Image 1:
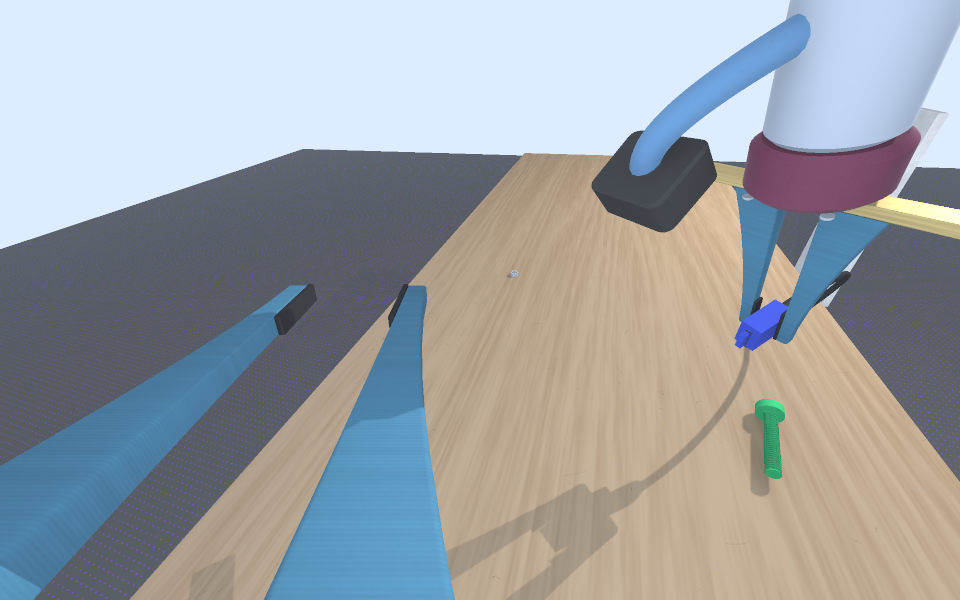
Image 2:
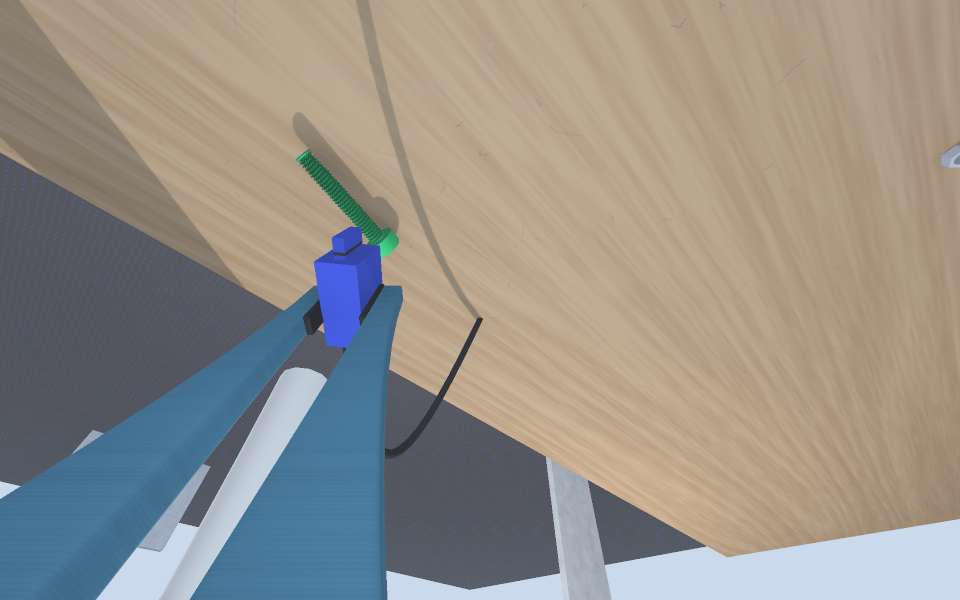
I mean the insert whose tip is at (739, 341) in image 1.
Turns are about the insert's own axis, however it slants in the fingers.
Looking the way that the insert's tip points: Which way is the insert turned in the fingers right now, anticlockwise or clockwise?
Anticlockwise
